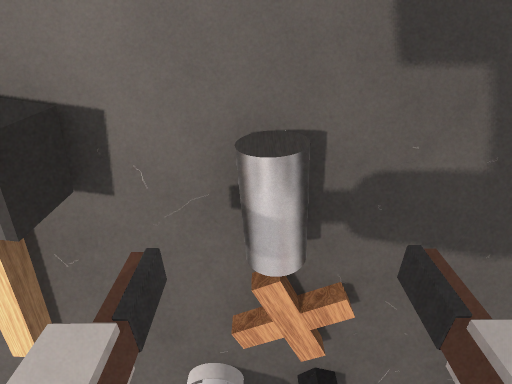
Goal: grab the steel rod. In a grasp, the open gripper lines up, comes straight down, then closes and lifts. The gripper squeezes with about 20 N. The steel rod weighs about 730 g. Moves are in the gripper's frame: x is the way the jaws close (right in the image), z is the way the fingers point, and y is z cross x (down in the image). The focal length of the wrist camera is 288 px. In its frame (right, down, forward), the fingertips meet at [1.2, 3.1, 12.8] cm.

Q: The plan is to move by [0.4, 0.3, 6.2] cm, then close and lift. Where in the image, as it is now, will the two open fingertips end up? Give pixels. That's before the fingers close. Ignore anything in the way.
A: [198, 198] and [363, 195]

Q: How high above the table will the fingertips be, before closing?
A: 0.7 cm

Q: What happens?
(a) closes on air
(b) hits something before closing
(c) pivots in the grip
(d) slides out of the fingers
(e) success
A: e
